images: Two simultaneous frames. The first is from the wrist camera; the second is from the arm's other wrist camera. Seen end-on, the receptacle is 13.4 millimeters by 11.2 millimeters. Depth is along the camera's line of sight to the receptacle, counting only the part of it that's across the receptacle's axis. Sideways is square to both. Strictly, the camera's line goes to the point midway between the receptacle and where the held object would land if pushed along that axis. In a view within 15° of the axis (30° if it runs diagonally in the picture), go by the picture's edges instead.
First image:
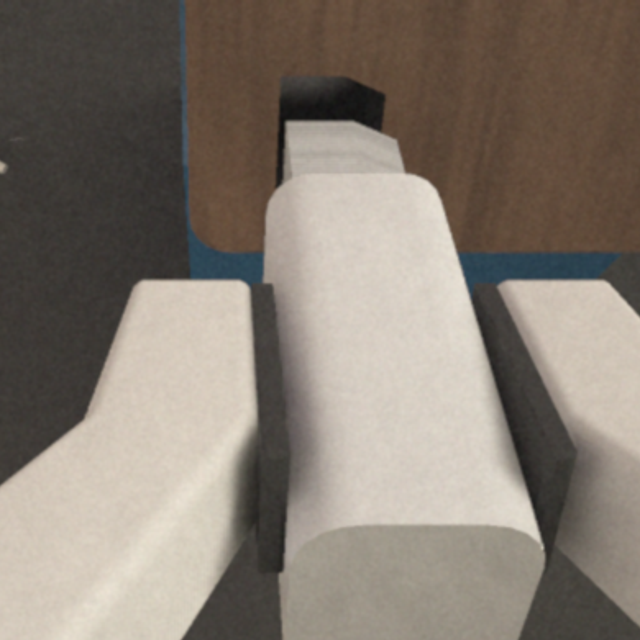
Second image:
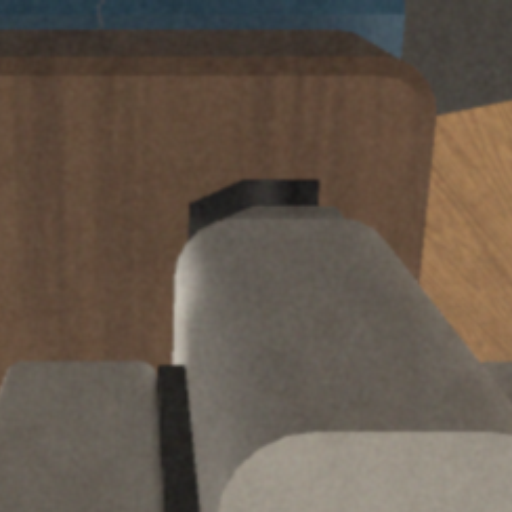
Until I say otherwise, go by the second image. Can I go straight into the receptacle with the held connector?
Yes. It's lined up and straight, so guide it straight in.
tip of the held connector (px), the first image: (336, 179)
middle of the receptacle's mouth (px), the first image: (329, 134)
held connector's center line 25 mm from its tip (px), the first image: (363, 338)
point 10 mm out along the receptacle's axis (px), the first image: (337, 183)
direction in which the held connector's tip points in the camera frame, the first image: [0.00, -0.68, 0.73]
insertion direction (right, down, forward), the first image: [0.00, -0.68, 0.73]
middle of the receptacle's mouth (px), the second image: (251, 257)
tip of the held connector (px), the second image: (262, 286)
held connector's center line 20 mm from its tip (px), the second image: (294, 369)
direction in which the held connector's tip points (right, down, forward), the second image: [0.00, -0.43, 0.90]
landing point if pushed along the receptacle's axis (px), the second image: (251, 257)
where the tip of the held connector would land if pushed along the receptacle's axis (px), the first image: (329, 134)
